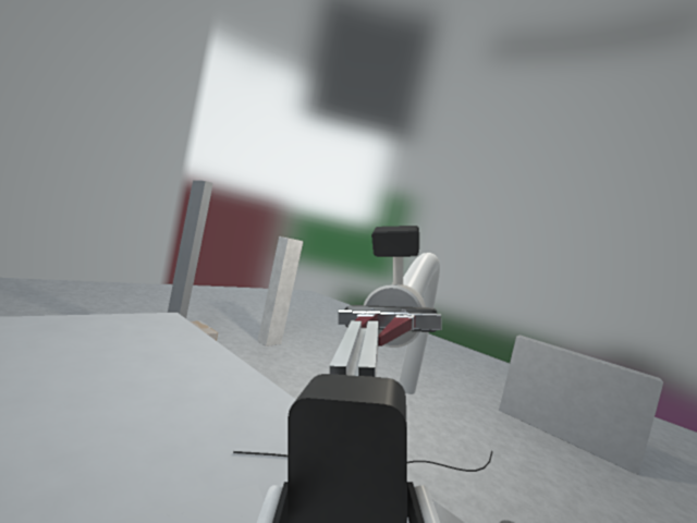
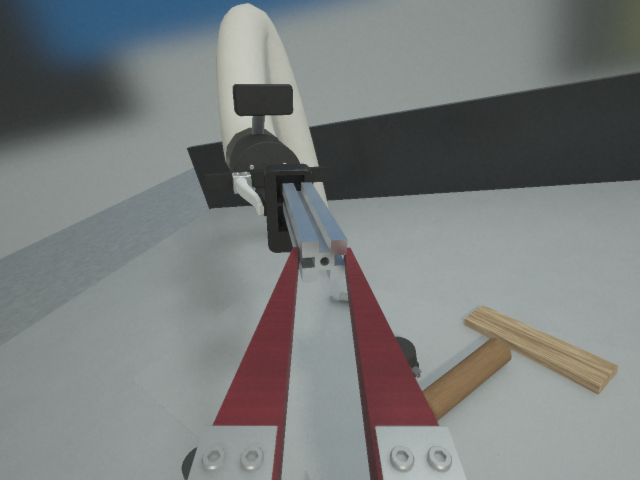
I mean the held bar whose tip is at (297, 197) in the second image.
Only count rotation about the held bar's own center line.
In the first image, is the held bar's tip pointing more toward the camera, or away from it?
toward
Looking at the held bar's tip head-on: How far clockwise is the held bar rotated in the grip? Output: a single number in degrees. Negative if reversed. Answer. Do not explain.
0
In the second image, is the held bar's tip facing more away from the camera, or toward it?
away
